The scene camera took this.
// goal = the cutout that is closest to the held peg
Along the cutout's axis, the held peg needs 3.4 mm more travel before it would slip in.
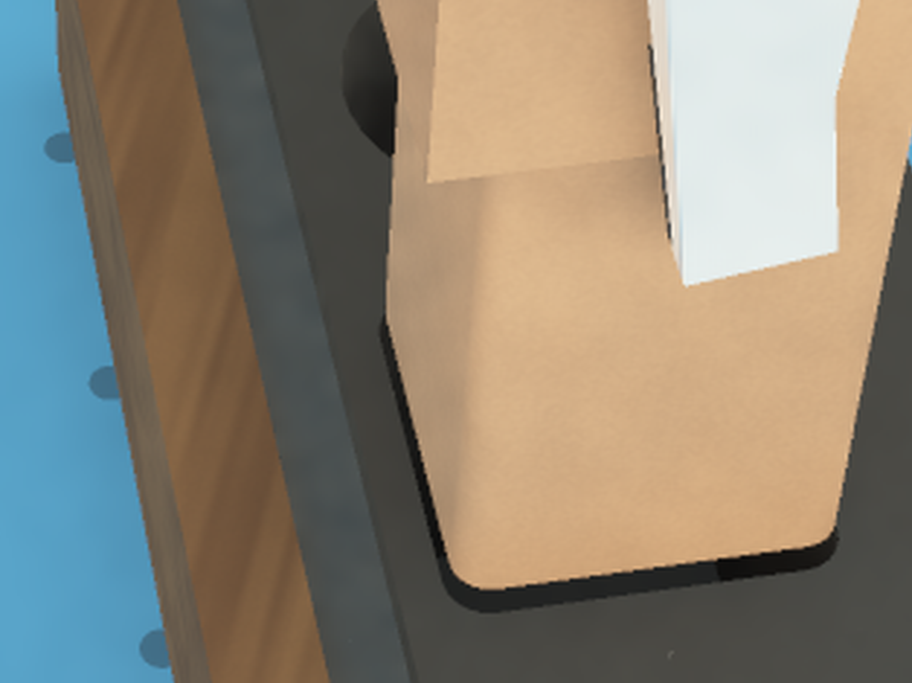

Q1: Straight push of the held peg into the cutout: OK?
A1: Yes. It's lined up and straight, so push it straight in.

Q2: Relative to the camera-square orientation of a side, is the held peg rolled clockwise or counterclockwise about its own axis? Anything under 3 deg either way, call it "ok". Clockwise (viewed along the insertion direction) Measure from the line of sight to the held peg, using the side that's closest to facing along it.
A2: Counterclockwise

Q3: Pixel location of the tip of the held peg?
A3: (604, 410)

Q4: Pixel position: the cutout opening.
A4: (603, 430)

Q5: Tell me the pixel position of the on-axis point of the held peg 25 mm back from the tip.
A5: (623, 260)

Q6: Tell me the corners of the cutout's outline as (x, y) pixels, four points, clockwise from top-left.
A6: (371, 304), (742, 257), (849, 564), (451, 619)

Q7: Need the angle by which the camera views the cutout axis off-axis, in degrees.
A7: 38

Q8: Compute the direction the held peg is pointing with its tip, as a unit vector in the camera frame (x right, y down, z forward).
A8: [0.00, 0.72, 0.69]

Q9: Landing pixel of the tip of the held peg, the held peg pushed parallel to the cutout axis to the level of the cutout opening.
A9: (602, 429)

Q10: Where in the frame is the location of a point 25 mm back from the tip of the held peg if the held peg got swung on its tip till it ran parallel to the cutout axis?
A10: (623, 260)
